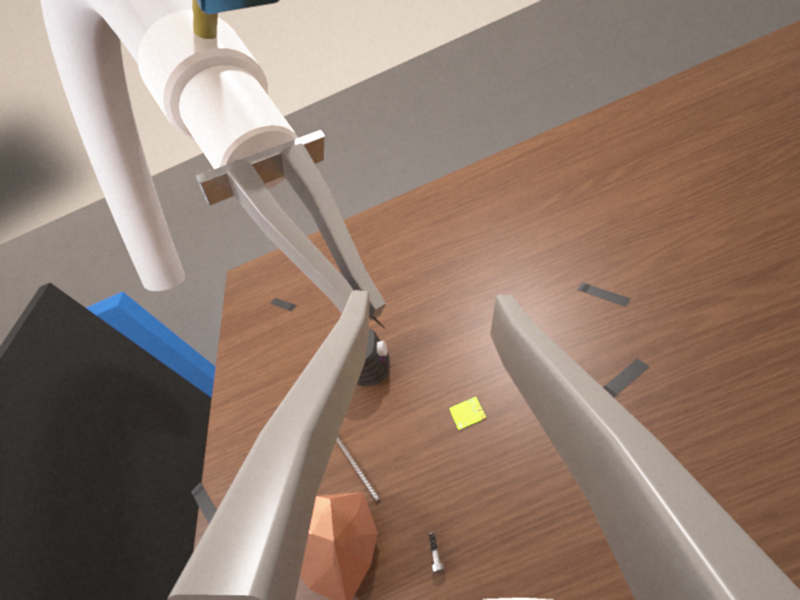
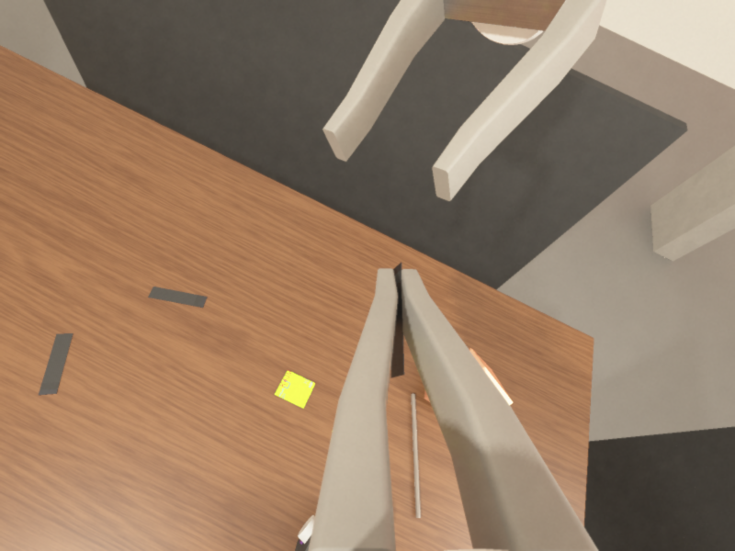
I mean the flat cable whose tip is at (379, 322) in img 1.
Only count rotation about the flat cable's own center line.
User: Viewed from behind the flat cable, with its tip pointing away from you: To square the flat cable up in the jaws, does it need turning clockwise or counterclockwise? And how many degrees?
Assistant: 20.1° counterclockwise

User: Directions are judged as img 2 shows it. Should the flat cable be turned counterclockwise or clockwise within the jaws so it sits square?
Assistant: Counterclockwise

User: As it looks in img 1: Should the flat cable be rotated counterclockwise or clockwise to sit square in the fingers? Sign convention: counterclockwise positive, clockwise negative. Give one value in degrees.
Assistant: -20.1
